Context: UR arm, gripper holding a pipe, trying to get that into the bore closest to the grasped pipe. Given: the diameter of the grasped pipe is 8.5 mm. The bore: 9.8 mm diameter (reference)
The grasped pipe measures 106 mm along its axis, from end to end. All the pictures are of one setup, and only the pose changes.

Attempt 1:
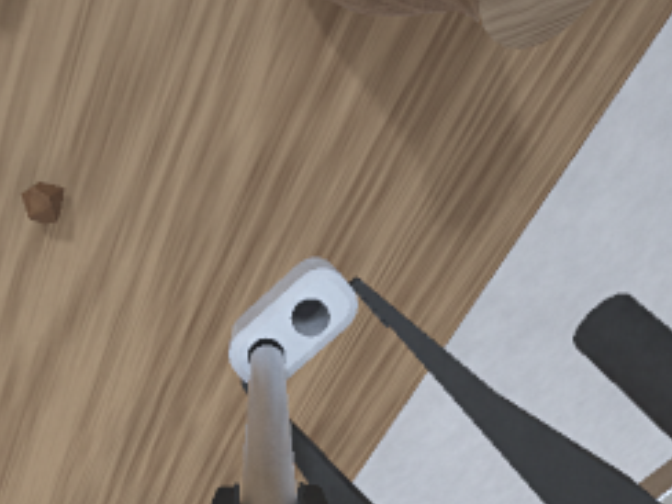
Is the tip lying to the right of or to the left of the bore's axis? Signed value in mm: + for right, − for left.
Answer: 0

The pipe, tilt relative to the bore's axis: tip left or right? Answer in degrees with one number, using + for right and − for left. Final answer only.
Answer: 0

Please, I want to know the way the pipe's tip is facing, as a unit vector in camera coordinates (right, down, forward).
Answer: [0.00, -0.31, 0.95]

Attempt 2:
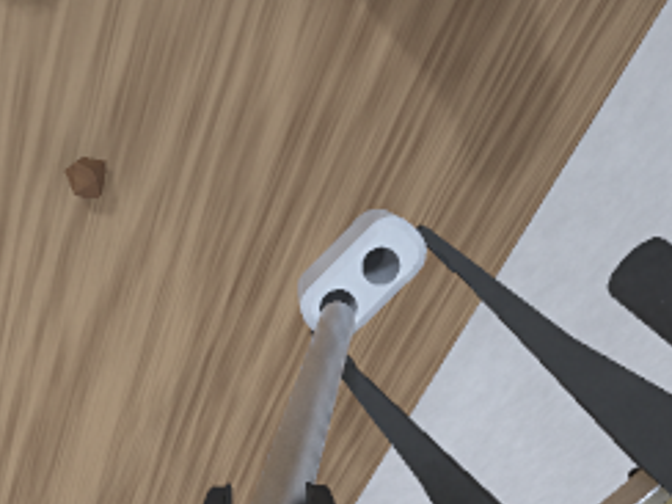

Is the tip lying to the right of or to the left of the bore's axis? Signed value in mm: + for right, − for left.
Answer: -1

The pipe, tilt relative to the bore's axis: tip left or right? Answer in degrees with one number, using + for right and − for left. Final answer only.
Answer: 11

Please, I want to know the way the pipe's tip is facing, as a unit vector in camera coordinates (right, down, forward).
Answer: [0.19, -0.43, 0.88]

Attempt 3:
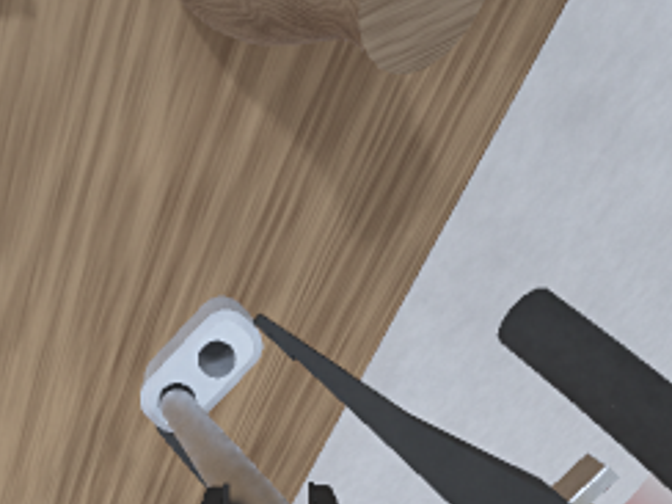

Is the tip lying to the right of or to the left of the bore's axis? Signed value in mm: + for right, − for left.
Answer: 0

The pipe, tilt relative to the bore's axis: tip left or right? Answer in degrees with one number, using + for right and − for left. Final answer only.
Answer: -9

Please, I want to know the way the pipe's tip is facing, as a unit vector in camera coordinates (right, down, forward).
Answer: [-0.25, -0.18, 0.95]

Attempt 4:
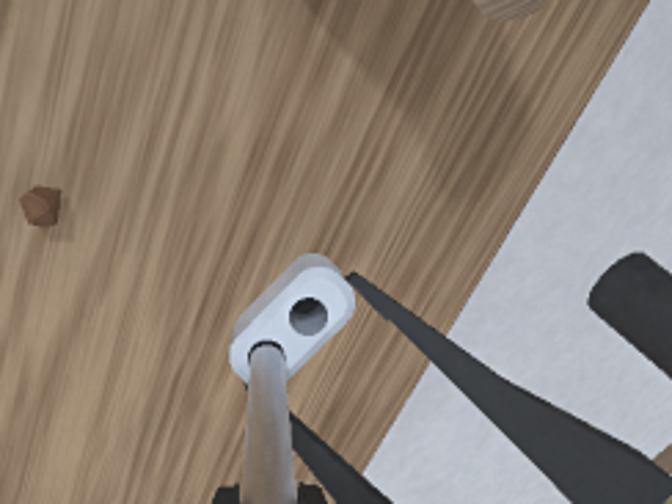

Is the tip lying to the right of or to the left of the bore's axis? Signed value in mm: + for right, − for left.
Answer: 0

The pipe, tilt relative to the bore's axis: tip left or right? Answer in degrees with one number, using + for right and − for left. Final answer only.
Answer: 0

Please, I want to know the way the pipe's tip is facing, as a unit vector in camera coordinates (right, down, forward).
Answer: [0.00, -0.31, 0.95]
